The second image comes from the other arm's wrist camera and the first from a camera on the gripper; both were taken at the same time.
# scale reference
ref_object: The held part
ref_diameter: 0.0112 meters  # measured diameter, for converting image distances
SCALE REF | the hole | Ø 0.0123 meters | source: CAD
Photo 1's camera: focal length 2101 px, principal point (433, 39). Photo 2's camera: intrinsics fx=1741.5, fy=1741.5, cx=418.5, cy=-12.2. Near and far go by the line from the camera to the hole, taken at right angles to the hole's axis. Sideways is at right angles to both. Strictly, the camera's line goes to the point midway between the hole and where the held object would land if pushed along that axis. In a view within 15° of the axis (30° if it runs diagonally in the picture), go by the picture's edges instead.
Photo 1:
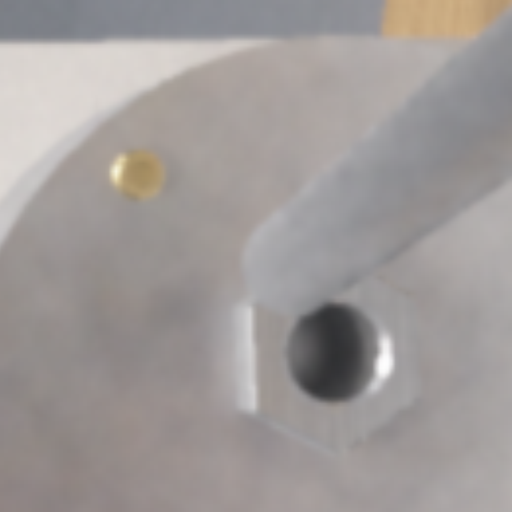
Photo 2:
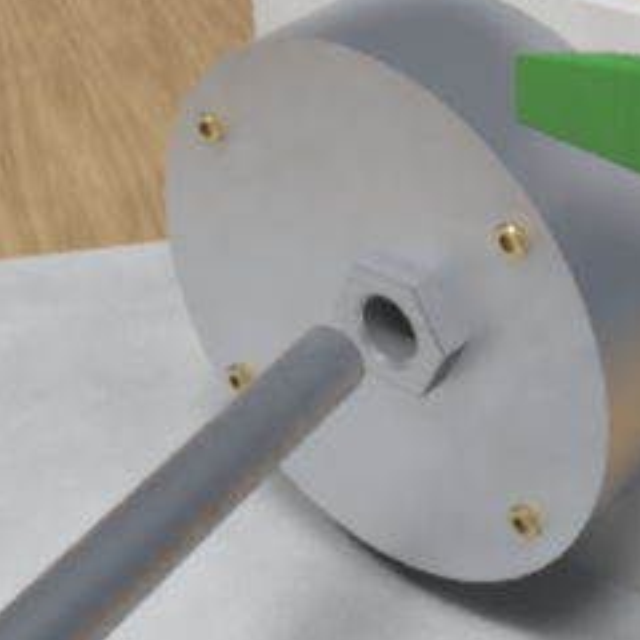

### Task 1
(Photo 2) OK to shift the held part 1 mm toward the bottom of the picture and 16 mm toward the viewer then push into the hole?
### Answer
Not yet. That move goes the wrong way. Swing the held part's back end 7° toward the top of the picture and 8° away from the viewer, pivoting on its leading end. Shift the held part 1 mm toward the bottom of the picture and 16 mm away from the viewer. Then guide it straight in.
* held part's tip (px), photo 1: (291, 265)
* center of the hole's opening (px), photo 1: (336, 352)
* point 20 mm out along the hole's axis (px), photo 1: (389, 356)
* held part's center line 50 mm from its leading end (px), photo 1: (438, 153)
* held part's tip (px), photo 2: (333, 358)
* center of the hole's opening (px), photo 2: (386, 332)
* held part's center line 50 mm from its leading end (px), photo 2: (119, 562)
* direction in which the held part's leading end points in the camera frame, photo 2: [0.50, -0.35, 0.79]
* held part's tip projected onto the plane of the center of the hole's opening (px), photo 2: (431, 291)
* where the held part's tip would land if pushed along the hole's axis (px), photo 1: (238, 269)

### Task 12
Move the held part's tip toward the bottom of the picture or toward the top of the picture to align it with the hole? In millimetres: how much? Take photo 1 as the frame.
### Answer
down, 10 mm

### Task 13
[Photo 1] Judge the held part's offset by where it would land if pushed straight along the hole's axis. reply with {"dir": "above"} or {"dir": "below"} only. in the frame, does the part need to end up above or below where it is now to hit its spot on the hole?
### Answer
{"dir": "below"}
